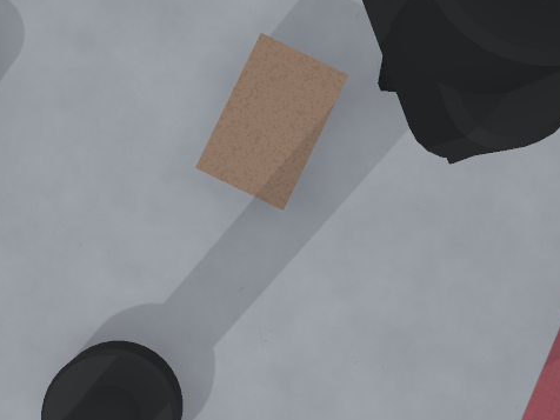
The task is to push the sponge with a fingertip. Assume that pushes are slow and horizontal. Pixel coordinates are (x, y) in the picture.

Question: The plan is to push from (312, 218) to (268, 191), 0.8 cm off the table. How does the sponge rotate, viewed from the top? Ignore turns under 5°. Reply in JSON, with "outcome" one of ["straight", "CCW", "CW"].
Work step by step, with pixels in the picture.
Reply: In the picture, it goes mostly left.
The center of mass is at (272, 124).
The push's line passes below the center of mass.
Pushing left, below the center of mass, turns it clockwise.
Answer: {"outcome": "CW"}
